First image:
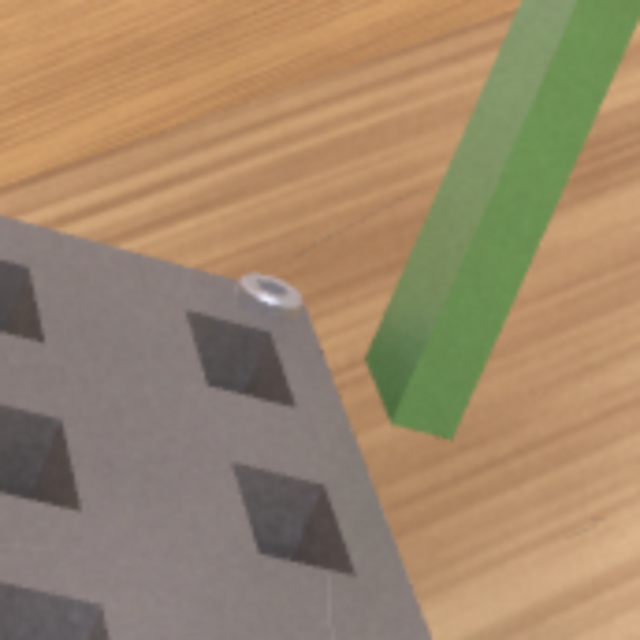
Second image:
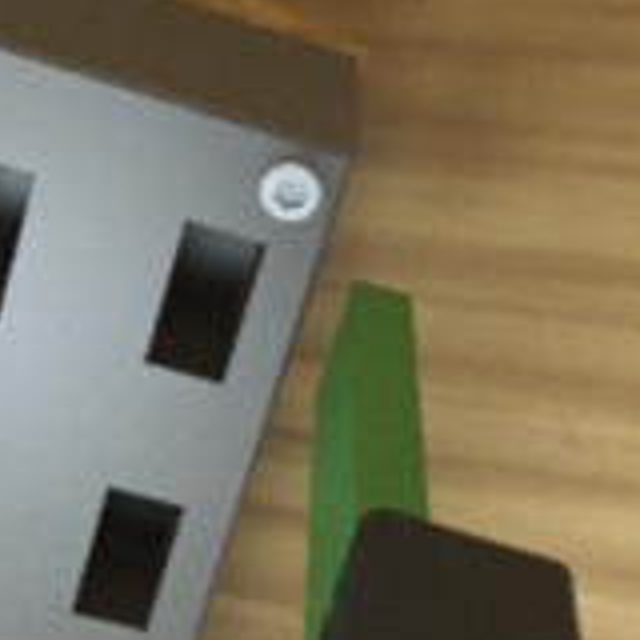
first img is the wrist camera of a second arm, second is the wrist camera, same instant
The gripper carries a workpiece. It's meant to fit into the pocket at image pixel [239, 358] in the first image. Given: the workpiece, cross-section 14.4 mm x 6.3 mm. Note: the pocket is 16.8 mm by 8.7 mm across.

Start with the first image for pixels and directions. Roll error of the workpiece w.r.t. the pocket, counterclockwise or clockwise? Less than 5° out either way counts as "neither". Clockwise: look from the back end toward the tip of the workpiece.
neither

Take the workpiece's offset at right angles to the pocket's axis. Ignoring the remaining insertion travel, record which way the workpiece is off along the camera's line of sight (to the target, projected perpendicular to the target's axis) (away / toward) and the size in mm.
Away, 5.8 mm

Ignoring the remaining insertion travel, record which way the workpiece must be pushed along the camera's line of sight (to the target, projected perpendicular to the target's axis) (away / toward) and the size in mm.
Toward, 5.8 mm

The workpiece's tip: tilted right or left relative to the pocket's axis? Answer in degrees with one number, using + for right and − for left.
0

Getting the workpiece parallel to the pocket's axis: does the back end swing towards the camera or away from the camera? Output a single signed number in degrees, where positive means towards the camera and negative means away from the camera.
0
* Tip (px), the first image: (407, 399)
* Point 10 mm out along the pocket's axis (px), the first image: (279, 265)
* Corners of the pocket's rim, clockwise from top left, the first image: (184, 309), (270, 332), (297, 408), (207, 385)
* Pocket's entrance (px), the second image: (204, 304)
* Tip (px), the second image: (362, 347)
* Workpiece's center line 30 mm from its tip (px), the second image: (364, 471)
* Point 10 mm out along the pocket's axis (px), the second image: (197, 340)
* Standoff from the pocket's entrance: 0.2 mm
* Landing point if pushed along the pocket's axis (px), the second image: (362, 346)
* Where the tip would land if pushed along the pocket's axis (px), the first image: (406, 400)

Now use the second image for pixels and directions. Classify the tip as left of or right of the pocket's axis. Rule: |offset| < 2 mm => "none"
Right

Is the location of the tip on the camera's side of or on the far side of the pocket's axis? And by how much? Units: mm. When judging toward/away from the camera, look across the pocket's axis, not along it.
Far side, 3.1 mm

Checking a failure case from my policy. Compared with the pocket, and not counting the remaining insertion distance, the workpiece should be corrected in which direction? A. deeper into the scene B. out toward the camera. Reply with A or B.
B
